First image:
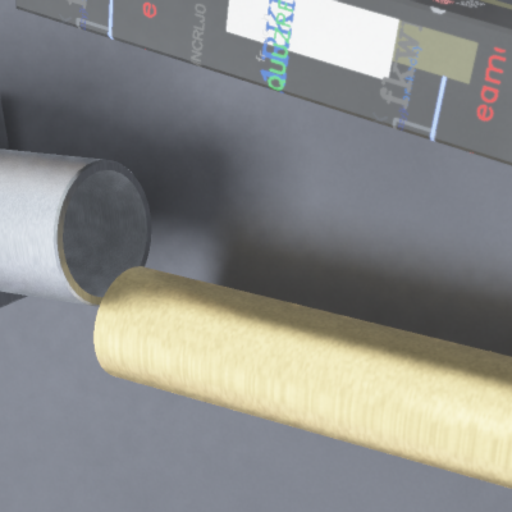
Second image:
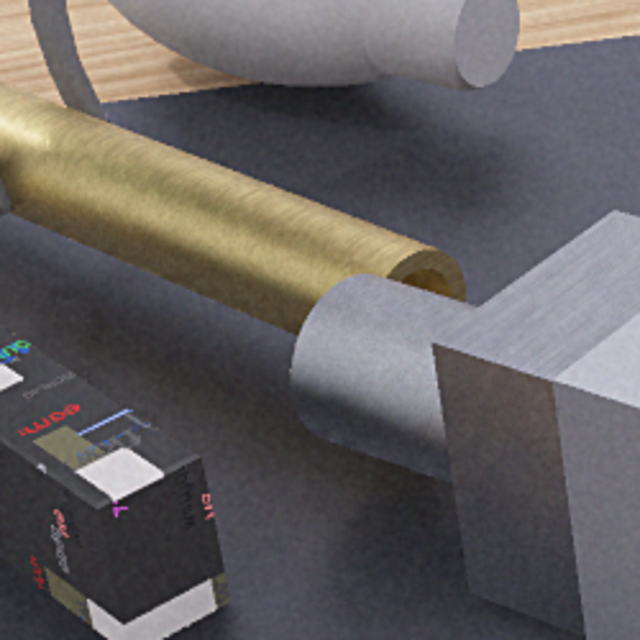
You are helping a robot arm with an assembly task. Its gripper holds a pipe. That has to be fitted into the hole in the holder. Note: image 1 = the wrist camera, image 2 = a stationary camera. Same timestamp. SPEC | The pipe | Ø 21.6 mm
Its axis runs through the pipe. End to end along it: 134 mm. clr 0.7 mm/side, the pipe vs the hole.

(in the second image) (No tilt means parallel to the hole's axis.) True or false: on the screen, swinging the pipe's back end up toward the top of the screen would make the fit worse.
True
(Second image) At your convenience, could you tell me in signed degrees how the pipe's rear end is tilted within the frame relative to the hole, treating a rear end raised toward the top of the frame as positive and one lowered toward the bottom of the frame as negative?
+3°
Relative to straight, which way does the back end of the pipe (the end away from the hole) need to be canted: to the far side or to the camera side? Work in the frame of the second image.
Camera side
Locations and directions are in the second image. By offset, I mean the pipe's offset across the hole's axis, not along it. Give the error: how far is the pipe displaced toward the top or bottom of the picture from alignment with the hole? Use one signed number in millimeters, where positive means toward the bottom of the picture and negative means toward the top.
-10 mm
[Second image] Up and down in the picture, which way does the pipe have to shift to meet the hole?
Down
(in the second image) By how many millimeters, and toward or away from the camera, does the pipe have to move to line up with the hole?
15 mm toward the camera.
